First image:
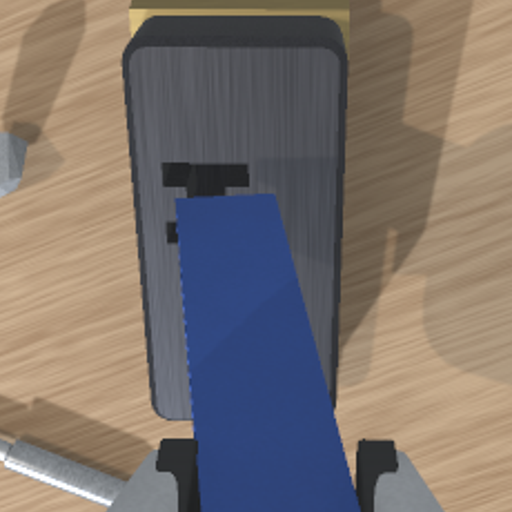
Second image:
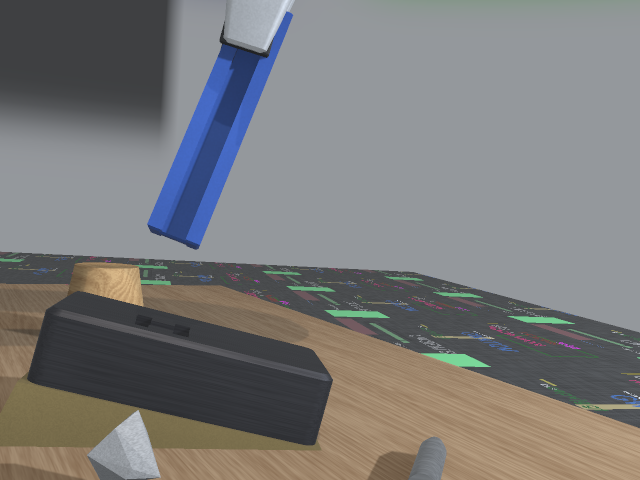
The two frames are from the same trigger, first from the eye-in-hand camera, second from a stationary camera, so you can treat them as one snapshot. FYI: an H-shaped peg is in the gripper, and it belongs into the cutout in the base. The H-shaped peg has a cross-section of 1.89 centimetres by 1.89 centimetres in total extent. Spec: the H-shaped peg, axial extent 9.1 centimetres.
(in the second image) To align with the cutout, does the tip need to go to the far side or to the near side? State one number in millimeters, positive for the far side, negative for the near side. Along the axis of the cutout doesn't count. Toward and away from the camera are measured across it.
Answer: -7
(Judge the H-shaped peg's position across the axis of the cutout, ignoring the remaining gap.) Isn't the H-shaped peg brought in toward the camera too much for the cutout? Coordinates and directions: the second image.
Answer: No
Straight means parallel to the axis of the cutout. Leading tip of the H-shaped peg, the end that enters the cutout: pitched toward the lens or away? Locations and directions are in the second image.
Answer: Toward the lens
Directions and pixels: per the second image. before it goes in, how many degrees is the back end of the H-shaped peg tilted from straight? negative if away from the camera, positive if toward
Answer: -7.9°
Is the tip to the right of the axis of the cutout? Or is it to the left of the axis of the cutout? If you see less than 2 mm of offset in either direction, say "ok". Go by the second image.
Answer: Left
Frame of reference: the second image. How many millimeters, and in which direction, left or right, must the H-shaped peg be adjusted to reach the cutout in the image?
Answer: 4 mm, right
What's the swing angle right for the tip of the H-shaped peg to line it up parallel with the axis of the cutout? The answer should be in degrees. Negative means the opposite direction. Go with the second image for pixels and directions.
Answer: 6.8
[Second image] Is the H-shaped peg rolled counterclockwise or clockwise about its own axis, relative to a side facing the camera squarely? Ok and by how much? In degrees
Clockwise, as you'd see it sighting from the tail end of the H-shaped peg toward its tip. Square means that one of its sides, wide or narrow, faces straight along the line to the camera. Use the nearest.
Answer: Clockwise, 2.5°
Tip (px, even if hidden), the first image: (226, 237)
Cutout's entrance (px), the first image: (206, 204)
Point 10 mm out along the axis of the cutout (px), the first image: (203, 221)
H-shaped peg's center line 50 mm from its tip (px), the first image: (253, 398)
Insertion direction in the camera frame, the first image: [0.00, -0.51, 0.86]
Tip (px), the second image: (173, 239)
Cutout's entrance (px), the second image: (162, 325)
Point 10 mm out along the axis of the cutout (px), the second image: (169, 297)
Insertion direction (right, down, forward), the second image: [-0.27, 0.96, 0.01]
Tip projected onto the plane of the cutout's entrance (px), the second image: (150, 319)
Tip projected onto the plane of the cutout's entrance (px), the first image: (234, 185)
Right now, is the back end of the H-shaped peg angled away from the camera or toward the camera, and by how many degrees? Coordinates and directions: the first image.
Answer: Away from the camera, 4.7 degrees
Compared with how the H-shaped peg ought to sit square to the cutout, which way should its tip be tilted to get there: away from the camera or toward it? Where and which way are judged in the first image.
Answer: Away from the camera
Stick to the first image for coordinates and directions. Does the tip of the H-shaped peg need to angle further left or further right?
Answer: Further right
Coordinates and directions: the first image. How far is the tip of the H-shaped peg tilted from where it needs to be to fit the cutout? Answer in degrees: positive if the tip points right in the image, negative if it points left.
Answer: -9.2°
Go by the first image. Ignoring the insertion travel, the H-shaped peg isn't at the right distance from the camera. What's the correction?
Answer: Move it farther from the camera.
